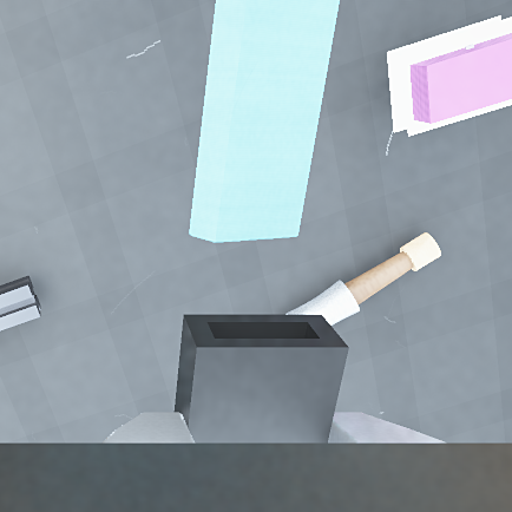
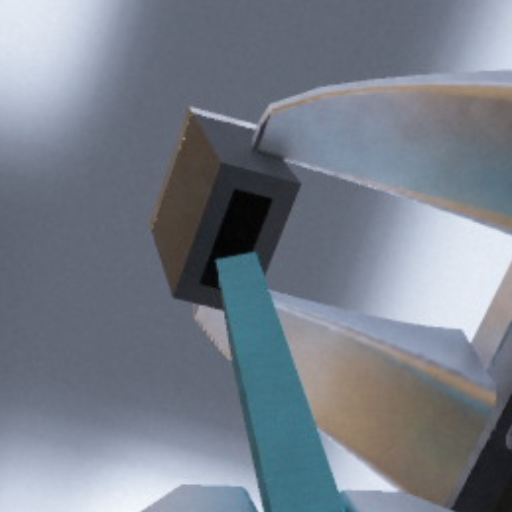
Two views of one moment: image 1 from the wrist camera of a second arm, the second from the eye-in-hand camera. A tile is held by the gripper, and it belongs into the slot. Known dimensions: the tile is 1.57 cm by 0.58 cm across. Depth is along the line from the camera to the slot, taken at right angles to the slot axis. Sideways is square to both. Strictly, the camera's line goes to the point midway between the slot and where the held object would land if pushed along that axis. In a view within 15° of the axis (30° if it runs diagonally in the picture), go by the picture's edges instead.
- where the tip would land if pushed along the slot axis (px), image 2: (227, 272)
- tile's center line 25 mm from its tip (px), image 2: (257, 360)
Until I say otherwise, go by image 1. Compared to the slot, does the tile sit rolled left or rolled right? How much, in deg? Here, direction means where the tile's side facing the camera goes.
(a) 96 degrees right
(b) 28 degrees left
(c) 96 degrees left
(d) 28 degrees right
d
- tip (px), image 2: (243, 305)
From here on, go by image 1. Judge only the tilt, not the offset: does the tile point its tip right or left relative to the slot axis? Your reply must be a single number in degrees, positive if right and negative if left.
-1
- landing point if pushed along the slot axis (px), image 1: (231, 331)
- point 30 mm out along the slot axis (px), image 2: (269, 309)
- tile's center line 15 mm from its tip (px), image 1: (260, 125)
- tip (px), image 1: (243, 236)
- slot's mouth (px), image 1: (262, 330)
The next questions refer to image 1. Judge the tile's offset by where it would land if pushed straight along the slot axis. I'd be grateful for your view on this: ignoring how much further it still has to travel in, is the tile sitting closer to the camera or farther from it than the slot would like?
closer
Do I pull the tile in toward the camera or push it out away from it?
Push it out away from the camera, 1.9 mm.
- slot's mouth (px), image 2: (235, 242)
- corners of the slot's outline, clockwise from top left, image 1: (207, 322), (307, 322), (320, 338), (214, 338)
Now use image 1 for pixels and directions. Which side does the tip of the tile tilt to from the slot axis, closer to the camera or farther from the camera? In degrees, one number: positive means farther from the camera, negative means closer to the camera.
-6
